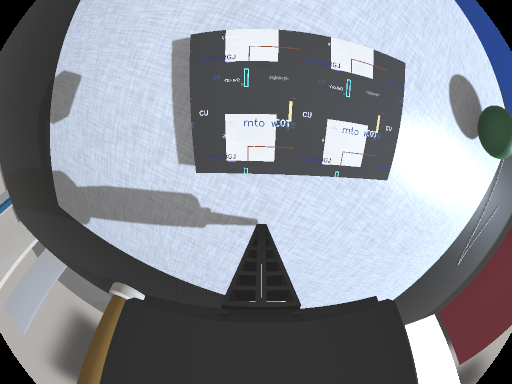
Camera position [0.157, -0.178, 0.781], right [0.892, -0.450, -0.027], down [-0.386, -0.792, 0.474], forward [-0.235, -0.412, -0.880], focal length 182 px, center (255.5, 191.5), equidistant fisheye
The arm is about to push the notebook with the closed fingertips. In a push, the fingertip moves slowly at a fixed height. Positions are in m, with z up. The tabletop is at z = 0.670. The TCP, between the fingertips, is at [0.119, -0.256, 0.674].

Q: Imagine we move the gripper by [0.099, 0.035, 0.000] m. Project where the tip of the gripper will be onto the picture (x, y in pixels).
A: [373, 131]

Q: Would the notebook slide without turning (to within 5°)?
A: No.
